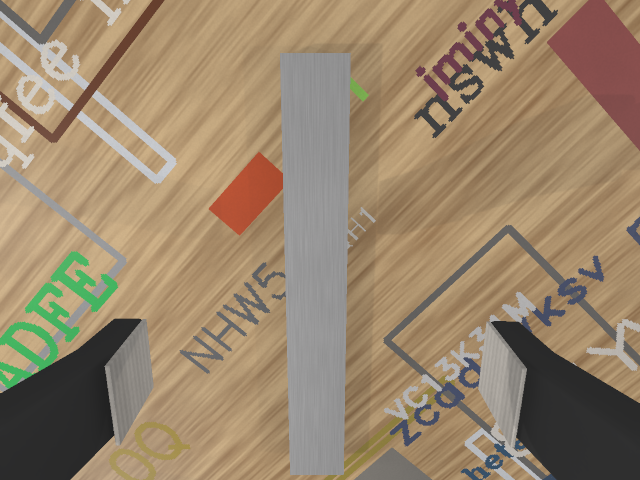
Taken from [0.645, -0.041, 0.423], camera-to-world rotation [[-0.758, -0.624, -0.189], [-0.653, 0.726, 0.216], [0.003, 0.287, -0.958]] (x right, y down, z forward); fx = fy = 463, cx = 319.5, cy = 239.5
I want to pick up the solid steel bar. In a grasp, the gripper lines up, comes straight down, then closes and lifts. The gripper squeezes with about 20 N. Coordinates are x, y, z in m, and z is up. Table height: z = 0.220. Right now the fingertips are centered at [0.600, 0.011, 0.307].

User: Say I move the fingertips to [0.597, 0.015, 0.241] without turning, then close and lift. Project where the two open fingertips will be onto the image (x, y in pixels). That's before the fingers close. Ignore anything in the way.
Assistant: [205, 281] and [428, 283]

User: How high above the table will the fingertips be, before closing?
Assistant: 0.021 m

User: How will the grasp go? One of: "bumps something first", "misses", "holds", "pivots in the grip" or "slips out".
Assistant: misses

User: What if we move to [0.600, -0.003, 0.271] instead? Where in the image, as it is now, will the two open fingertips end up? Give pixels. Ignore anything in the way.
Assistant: [209, 272] and [477, 274]
